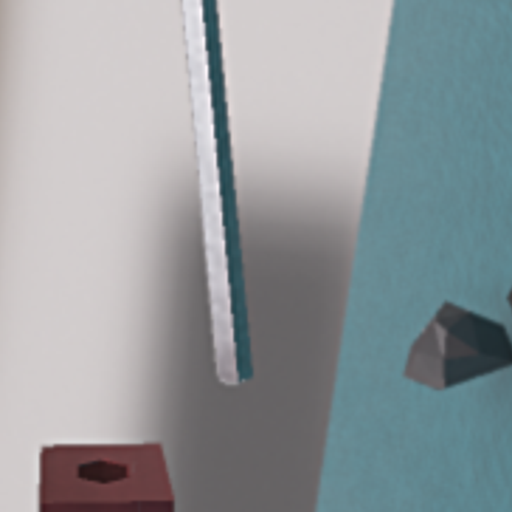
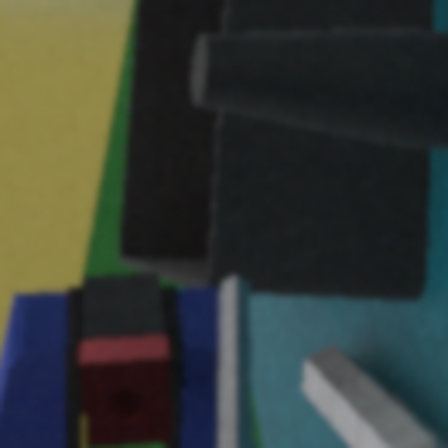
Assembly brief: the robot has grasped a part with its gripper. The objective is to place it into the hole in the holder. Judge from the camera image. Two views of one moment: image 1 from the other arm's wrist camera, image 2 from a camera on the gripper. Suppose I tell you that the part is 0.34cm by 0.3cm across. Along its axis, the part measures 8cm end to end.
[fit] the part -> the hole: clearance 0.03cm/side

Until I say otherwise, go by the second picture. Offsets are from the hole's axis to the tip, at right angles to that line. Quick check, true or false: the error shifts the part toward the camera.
True

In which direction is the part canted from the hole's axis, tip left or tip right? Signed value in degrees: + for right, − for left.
6

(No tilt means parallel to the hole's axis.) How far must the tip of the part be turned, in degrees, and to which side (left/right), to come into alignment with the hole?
6 degrees, left

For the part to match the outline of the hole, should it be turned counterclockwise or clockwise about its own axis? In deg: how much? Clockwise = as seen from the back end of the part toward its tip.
Can't tell exactly from this view: somewhere between 14° clockwise and 13° counterclockwise. I'd look again from closer, or from another side.

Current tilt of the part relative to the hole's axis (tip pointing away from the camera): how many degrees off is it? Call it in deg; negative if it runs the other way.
-1

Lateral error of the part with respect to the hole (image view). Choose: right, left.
Right

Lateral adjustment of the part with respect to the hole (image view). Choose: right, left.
Left
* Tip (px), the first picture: (235, 377)
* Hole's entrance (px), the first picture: (103, 471)
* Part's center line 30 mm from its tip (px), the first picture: (202, 34)
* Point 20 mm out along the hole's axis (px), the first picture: (104, 202)
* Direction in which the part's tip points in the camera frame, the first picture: [0.10, 0.99, 0.05]
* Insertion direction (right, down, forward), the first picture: [0.00, 1.00, 0.02]
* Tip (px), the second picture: (235, 289)
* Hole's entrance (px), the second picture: (126, 403)
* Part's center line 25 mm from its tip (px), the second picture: (235, 419)
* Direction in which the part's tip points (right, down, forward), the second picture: [-0.01, -0.19, 0.98]
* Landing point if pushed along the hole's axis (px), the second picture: (233, 280)
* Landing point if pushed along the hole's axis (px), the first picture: (235, 404)
